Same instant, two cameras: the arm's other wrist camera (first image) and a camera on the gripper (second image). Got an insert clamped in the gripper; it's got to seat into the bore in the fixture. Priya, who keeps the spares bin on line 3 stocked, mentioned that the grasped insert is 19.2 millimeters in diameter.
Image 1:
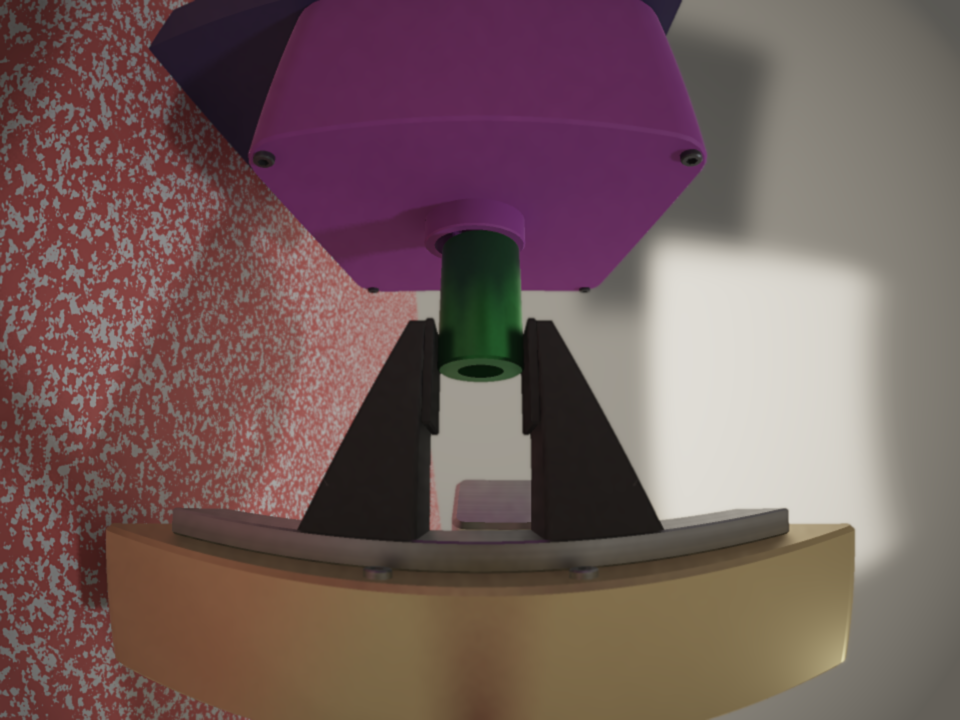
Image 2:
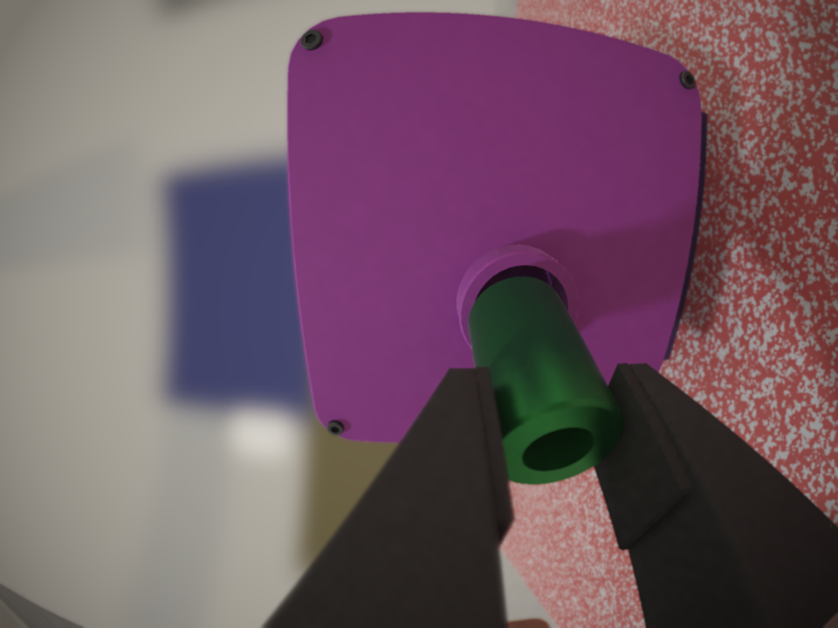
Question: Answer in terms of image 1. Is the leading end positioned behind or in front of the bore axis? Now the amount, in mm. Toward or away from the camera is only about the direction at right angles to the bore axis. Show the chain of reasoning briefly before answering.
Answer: Image 1: leading end at (480, 252), bore at (474, 246)
Image 2: leading end at (516, 320), bore at (521, 313)
Let g be the gap along the axis, d the offset away from image 1's camera, and s the offset to the right in image 1
s ≈ 1.5 mm
In image 1 it looks 1.6 mm out along the axis: 0.92 g + 0.39 d = 1.6
In image 2 it looks 0.5 mm out along the axis: 0.45 g - 0.72 d - 0.53 s = 0.5
Solving: g = 2.0 mm, d = -0.6 mm
=> 0.6 mm in front
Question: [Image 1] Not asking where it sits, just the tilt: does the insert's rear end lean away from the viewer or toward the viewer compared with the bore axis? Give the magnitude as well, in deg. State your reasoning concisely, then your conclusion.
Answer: If it were straight, the insert would be seen about 68° from end-on
It's seen about 57° from end-on
Its rear end leans 68 - 57 = 11° toward the viewer, so its leading end points away from the viewer
=> 11° toward
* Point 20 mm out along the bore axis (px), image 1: (474, 323)
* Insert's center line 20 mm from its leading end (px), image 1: (480, 326)
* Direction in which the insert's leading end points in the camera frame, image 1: [0.00, -0.95, 0.32]
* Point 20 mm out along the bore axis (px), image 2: (552, 364)
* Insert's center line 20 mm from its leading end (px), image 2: (541, 394)
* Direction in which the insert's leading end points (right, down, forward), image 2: [0.02, -0.54, 0.84]
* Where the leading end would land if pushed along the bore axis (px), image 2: (514, 316)
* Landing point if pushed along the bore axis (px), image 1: (480, 245)
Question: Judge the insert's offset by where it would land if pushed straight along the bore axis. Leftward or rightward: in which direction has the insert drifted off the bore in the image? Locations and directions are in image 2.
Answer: Leftward
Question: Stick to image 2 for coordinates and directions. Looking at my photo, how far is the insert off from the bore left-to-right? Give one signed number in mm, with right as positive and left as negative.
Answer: -1.5 mm
